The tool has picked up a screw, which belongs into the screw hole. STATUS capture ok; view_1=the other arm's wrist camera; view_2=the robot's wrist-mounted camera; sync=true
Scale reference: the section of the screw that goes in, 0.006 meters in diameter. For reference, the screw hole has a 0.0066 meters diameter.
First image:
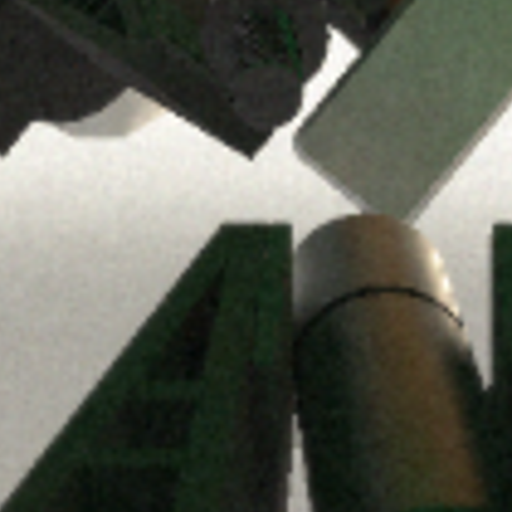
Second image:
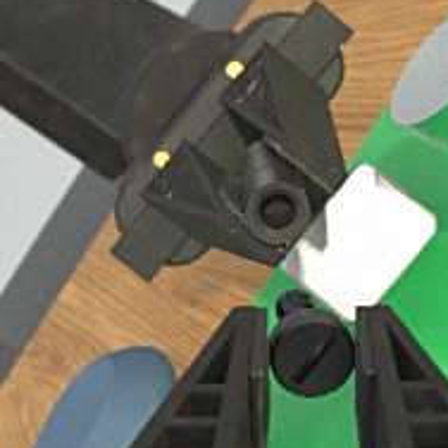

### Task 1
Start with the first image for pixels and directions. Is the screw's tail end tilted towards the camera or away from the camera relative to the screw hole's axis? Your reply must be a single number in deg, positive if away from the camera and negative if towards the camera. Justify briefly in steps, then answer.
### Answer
Tip at (268, 96)
20 mm back along its center line: (266, 30)
If it were straight, that would be at (258, 35)
The difference has a component of 3.2 px towards the camera
At about 10.8 px/mm, that's 3.2 / 10.8 = 0.3 mm
Its tail end leans asin(0.3 / 20) = 1° that way, so its tip points away from the camera
Final answer: -1
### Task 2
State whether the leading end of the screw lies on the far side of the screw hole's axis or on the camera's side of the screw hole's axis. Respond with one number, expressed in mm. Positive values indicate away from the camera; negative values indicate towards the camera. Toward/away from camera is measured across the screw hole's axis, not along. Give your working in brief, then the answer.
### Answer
Tip at (268, 96), screw hole at (363, 291)
Gap along the axis ≈ 31.7 mm
Pushed straight in, it lands at (289, 228)
Its miss has a component of 77.0 px towards the camera
Scale that way ≈ 13.87 px/mm
Offset = 77.0 / 13.87 = 5.6 mm
Final answer: -5.6
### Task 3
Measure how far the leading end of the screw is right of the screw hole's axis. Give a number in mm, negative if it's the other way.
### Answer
-4.0
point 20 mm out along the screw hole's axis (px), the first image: (340, 197)
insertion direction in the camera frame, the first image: [0.10, 0.28, -0.96]
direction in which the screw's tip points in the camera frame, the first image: [0.07, 0.30, -0.95]
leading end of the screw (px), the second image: (294, 307)
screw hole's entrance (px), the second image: (278, 213)
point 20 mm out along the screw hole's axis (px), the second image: (285, 242)
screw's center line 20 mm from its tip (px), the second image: (311, 354)
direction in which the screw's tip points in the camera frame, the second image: [-0.12, -0.24, 0.96]
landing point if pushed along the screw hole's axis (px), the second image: (280, 250)
